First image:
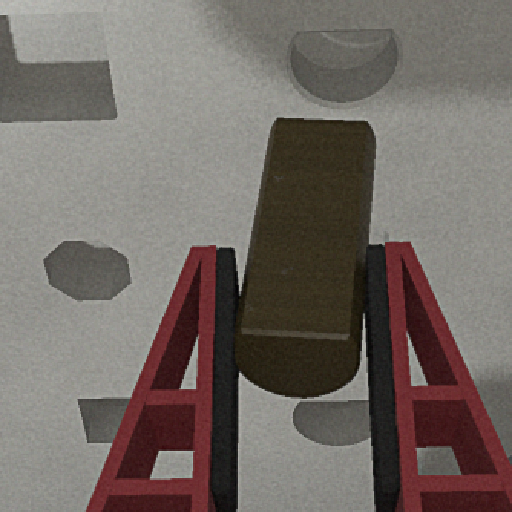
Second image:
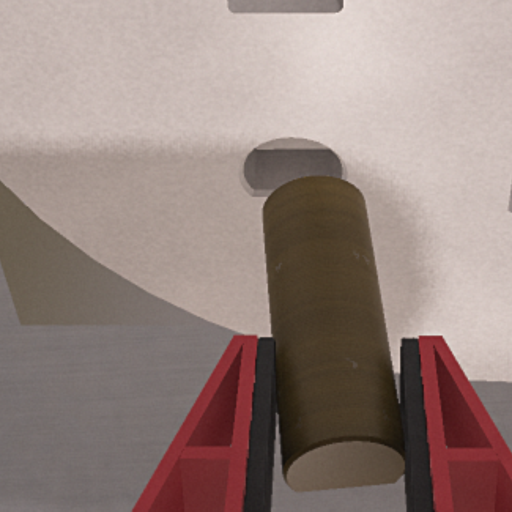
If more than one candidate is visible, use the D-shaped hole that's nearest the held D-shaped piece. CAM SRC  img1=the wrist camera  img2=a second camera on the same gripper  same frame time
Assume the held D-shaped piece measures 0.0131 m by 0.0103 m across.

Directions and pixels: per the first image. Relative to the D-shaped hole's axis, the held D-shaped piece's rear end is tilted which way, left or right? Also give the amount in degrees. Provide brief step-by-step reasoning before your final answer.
Tip at (322, 141)
30 mm back along its center line: (299, 321)
If it were straight, that would be at (330, 321)
The difference has a component of 30.6 px left
At about 9.71 px/mm, that's 30.6 / 9.71 = 3.2 mm
Its rear end leans asin(3.2 / 30) = 6° that way, so its tip points right
So: Left, 6 degrees
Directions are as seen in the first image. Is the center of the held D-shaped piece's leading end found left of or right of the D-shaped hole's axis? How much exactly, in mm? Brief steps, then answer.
Tip at (322, 141), D-shaped hole at (344, 61)
Gap along the axis ≈ 9.8 mm
Pushed straight in, it lands at (320, 94)
Its miss has a component of 26.0 px left
Scale that way ≈ 7.94 px/mm
Offset = 26.0 / 7.94 = 3.3 mm
So: Left, 3.3 mm
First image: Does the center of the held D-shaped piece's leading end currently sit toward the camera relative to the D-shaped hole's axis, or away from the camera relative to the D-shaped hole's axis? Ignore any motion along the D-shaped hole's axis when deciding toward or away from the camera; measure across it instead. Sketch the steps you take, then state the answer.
The first image: tip at (322, 141), D-shaped hole at (344, 61)
The second image: tip at (313, 208), D-shaped hole at (292, 174)
Let g be the gap along the axis, d the offset away from the first image's camera, and s the offset to the right in the first image
s ≈ -3.3 mm
In the first image it looks 9.3 mm out along the axis: 0.56 g + 0.83 d + 0.02 s = 9.3
In the second image it looks 4.1 mm out along the axis: 0.75 g - 0.65 d + 0.07 s = 4.1
Solving: g = 9.8 mm, d = 4.7 mm
So: Away
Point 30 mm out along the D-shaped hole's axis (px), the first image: (356, 221)
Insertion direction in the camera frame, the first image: [0.02, -0.70, 0.71]
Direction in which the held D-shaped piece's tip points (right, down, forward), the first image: [0.12, -0.70, 0.70]
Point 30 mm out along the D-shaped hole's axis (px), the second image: (286, 371)
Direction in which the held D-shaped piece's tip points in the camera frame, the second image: [-0.08, -0.66, 0.74]
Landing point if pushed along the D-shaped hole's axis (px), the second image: (314, 149)
